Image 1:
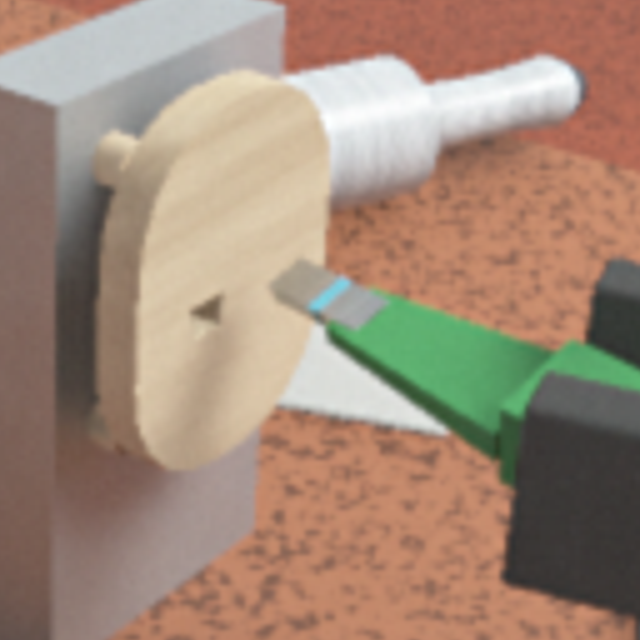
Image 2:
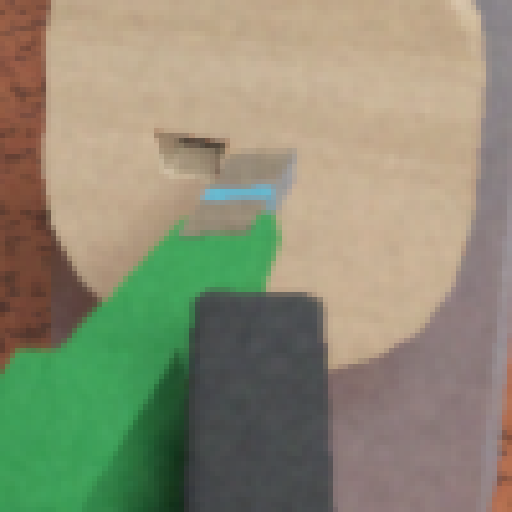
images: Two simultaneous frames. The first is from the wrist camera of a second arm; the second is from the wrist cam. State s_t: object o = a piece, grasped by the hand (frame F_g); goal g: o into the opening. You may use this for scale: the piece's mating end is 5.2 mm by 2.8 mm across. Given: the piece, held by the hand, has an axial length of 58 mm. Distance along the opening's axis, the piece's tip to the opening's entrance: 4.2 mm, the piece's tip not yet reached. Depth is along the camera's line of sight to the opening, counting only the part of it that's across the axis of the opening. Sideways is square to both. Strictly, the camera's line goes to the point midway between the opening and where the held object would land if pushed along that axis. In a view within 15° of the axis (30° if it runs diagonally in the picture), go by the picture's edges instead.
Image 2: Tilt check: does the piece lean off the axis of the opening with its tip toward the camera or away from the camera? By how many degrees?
6 degrees toward

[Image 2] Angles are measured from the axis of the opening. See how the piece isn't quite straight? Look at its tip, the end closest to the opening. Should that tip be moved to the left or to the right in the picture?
Left

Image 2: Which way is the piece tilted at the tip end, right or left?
Right

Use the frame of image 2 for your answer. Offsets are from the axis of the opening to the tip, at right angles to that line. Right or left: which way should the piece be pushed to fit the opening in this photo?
It should be pushed to the left.

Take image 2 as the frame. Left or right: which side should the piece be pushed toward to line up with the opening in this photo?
left

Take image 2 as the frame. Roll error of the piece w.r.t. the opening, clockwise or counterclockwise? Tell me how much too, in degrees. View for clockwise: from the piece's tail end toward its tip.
16 degrees counterclockwise

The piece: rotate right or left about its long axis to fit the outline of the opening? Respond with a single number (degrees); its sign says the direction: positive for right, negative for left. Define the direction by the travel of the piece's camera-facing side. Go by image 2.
16

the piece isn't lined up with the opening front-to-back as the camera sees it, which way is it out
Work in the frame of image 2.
forward, toward the camera

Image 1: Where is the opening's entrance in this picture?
(207, 316)

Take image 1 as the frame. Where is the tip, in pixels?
(284, 281)

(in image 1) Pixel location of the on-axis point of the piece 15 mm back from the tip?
(404, 343)

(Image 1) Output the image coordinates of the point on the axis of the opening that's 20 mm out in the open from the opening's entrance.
(380, 380)

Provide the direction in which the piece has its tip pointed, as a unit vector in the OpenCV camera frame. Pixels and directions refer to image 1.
[-0.76, -0.40, 0.51]

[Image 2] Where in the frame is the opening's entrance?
(188, 157)

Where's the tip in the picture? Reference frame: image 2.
(269, 166)

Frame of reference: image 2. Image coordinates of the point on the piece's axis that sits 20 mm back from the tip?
(173, 323)

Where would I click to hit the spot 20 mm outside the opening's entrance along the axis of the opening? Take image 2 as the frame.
(112, 291)

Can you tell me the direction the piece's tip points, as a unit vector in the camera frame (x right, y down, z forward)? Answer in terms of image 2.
[0.34, -0.37, 0.87]

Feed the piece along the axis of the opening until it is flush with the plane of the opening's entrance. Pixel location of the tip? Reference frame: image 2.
(282, 140)

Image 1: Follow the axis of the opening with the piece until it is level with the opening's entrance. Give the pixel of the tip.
(249, 268)

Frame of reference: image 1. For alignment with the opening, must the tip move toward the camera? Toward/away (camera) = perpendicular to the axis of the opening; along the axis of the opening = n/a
yes

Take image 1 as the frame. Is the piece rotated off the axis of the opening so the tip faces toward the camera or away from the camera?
away

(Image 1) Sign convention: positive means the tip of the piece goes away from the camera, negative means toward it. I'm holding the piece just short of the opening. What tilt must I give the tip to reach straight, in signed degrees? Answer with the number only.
-2

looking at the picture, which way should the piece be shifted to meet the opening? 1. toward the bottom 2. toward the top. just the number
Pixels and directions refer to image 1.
1

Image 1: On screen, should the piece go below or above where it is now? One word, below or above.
below
